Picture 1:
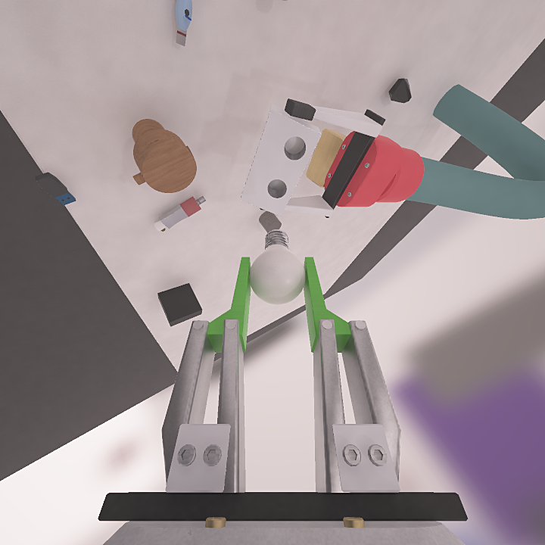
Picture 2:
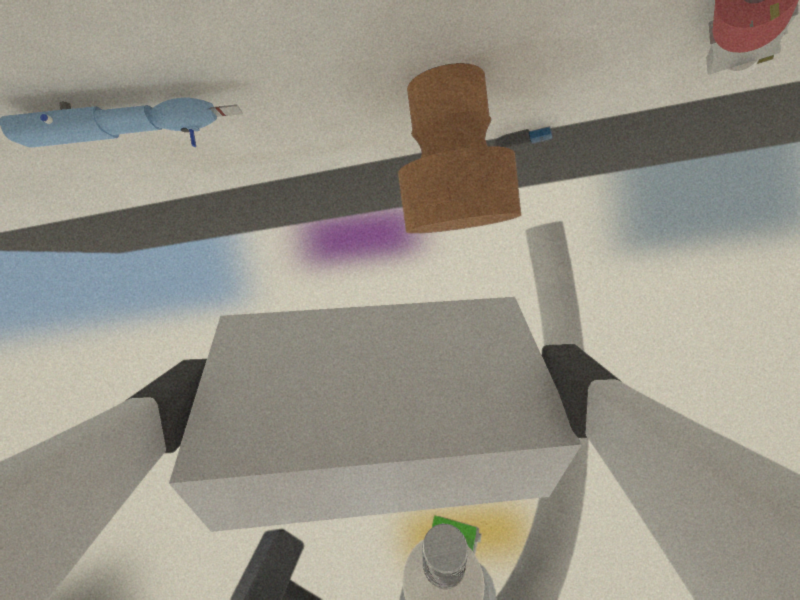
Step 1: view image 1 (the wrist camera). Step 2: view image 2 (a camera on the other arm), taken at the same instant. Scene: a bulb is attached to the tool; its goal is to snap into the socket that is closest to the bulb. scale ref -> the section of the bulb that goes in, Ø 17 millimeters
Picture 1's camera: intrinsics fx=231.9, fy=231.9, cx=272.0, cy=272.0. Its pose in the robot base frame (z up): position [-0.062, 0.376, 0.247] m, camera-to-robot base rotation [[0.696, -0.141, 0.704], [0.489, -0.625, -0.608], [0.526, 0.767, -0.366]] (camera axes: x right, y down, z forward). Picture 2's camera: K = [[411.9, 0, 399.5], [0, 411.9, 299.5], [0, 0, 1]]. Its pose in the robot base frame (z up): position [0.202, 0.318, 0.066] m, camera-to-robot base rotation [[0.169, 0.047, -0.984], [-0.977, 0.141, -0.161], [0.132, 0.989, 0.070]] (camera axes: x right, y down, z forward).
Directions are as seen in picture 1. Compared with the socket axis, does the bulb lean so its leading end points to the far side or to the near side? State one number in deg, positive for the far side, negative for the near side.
-4

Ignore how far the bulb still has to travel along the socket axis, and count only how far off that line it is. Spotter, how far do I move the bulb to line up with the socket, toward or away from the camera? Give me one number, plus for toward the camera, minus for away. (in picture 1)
+7.6 mm
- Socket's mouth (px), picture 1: (277, 189)
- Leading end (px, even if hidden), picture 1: (276, 238)
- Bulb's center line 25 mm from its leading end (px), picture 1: (277, 262)
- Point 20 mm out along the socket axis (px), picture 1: (276, 198)
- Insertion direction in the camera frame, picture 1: [0.04, -0.68, 0.73]
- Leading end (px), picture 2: (445, 547)
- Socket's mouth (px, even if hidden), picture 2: (438, 448)
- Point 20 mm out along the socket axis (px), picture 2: (433, 481)
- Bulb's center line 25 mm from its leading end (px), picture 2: (443, 570)
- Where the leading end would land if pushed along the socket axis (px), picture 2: (466, 461)
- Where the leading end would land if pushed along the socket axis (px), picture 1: (278, 197)

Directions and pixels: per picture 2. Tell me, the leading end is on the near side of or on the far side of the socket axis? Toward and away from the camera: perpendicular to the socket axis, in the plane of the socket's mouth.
Near side

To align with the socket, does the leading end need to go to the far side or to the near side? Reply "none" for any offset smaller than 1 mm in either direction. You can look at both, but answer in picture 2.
Far side
